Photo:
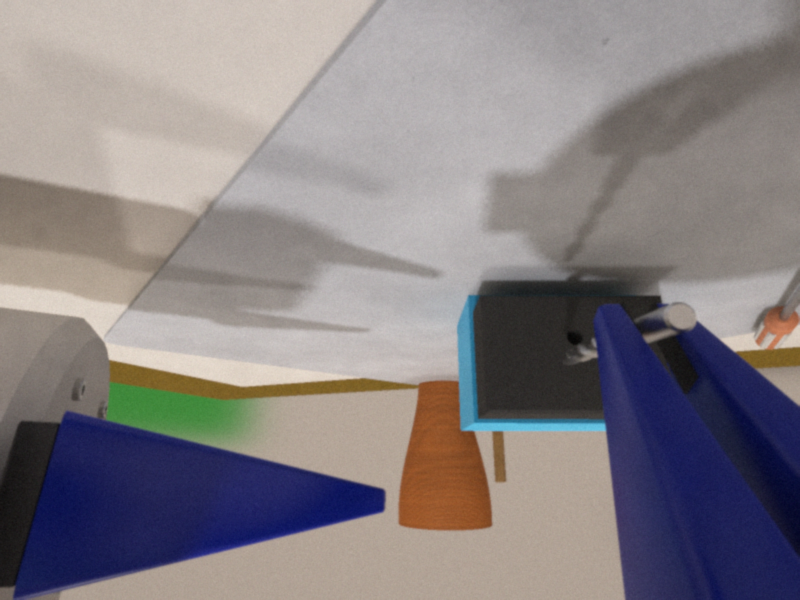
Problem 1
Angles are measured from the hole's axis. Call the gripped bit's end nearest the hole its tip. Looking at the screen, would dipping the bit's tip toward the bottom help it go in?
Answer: Yes

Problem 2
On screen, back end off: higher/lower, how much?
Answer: Lower, 7°

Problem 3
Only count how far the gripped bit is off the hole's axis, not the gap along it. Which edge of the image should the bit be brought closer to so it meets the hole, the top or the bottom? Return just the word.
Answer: top

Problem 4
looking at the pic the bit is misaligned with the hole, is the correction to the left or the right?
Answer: to the right

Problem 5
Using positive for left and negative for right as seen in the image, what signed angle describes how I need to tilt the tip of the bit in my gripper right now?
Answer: 5°
